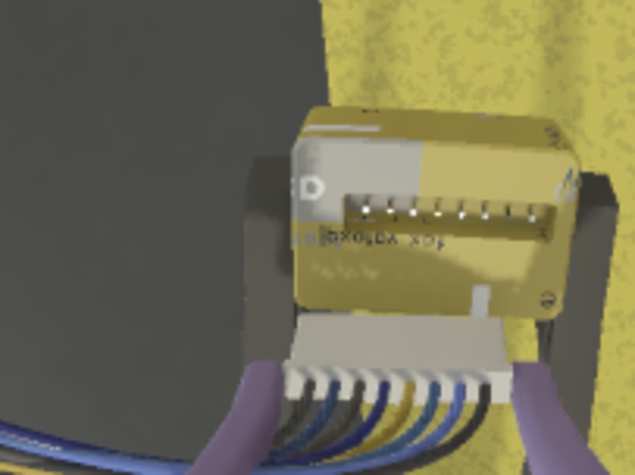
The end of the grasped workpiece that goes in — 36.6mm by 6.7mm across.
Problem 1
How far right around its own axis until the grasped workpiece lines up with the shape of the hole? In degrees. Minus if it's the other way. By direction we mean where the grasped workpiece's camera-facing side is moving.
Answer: +2
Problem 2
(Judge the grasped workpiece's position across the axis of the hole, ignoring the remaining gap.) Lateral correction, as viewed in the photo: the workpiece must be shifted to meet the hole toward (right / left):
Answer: Right
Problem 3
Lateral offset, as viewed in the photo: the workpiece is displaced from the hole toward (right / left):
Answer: Left
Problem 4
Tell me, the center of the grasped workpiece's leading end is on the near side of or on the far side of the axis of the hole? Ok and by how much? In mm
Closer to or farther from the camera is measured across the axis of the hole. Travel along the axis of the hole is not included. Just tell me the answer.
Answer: Far side, 20 mm
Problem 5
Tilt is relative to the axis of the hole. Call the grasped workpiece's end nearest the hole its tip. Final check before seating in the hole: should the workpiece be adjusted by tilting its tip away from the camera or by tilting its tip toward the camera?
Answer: It should be adjusted by tilting its tip 10° away from the camera.
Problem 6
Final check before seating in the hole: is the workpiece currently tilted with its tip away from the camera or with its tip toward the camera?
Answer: It is tilted with its tip 10° toward the camera.
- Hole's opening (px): (450, 217)
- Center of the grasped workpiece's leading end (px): (400, 328)
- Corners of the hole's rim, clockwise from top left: (343, 193), (557, 204), (552, 242), (342, 231)
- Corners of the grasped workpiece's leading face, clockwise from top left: (298, 312), (503, 316), (500, 345), (301, 341)
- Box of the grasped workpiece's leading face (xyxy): [298, 312, 503, 345]
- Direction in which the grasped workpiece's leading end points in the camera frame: [0.04, -0.68, 0.73]
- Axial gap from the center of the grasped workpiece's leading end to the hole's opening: 4 mm
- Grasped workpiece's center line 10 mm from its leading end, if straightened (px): (400, 357)
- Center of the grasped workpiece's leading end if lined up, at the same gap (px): (450, 225)
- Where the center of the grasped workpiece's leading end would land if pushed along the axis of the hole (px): (401, 318)
